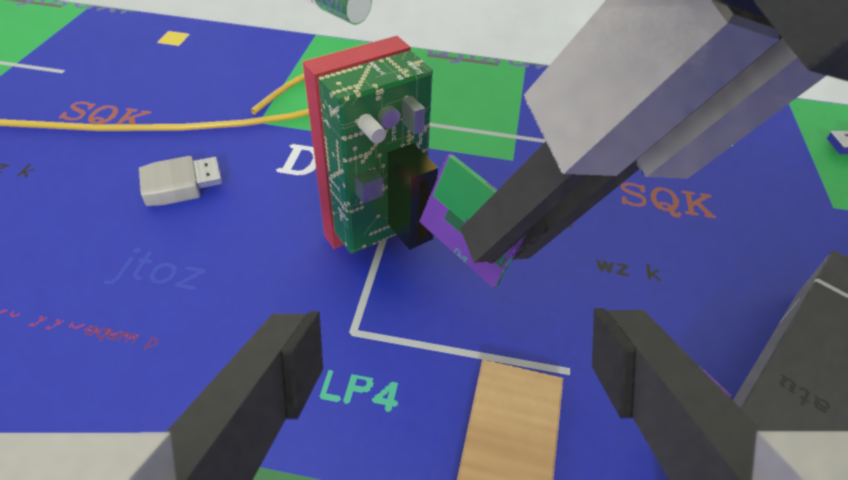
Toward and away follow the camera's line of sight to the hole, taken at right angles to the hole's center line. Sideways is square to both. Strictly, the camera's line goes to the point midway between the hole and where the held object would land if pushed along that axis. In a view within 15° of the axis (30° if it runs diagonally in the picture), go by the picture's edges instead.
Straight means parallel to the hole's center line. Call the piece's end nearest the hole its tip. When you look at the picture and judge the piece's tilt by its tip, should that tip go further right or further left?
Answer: The tip should go further right.

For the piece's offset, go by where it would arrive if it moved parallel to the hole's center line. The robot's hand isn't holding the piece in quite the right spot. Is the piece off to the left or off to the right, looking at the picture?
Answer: It's off to the right.

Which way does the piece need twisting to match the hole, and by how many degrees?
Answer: Counterclockwise, 21°

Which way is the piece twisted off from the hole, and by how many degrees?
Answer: Clockwise, 21°

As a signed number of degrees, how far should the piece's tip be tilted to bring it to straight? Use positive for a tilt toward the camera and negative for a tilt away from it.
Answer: -7°

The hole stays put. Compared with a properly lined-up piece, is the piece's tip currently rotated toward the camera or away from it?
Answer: The tip is rotated 7° toward the camera.

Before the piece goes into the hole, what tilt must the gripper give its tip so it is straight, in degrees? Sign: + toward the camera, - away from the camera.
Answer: -7°

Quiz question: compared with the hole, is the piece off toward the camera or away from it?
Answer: Toward it

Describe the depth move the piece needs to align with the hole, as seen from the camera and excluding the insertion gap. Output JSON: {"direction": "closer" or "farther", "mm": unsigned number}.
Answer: {"direction": "farther", "mm": 9.8}
